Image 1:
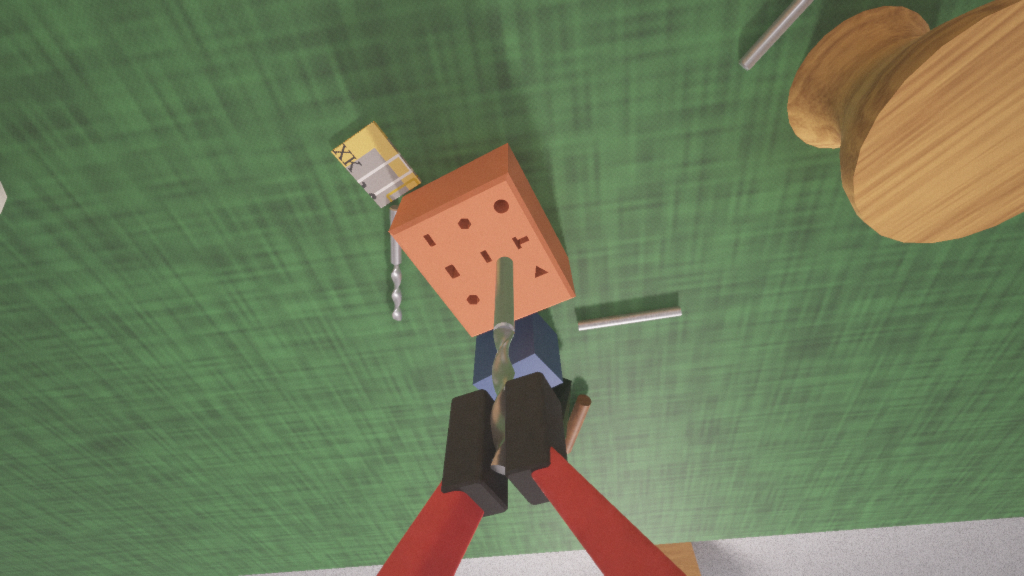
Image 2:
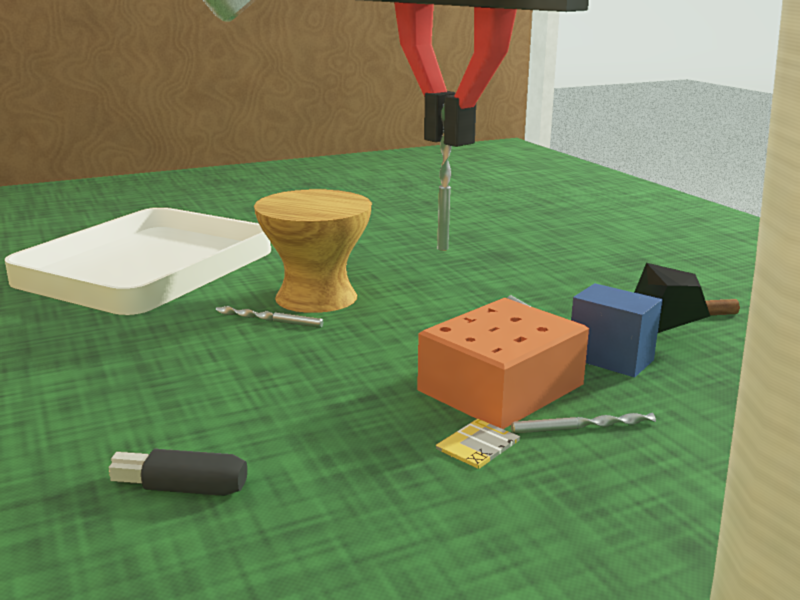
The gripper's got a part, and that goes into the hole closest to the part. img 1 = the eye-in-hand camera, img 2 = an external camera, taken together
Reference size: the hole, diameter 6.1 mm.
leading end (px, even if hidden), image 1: (504, 262)
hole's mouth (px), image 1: (501, 206)
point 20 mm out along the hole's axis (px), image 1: (500, 232)
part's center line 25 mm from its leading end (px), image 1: (504, 315)
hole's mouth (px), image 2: (445, 329)
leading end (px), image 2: (442, 249)
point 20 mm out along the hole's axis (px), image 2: (446, 292)
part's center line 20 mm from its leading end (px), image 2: (443, 209)
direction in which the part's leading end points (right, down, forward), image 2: [-0.01, 0.93, 0.38]
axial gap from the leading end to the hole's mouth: 41.9 mm
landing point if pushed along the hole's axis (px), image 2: (440, 328)
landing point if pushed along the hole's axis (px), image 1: (505, 202)

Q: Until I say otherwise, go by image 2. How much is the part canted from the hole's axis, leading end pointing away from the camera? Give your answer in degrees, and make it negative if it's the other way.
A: 0

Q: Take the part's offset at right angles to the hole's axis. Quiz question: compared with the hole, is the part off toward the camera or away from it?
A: Away from it

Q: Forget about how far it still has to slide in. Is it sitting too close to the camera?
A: No
